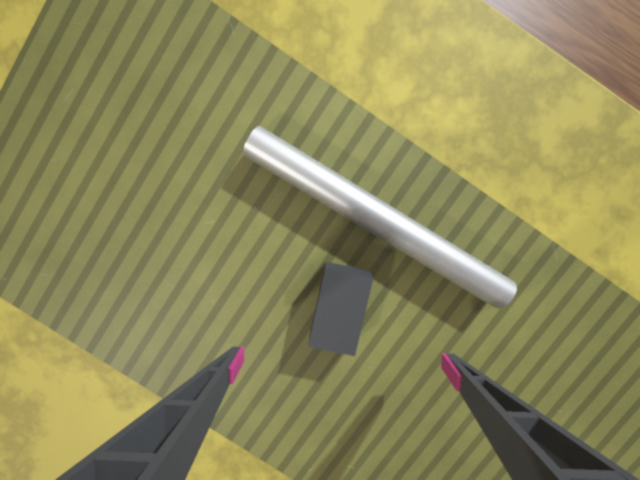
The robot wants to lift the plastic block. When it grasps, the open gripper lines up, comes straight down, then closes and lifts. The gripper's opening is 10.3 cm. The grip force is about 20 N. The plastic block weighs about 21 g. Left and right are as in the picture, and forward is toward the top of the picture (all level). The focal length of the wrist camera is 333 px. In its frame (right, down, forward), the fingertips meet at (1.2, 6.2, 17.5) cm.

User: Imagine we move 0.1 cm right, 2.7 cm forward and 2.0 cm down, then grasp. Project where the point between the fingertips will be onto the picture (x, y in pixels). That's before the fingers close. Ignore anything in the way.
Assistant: (343, 295)

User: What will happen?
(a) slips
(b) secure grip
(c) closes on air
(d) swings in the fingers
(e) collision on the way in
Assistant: b
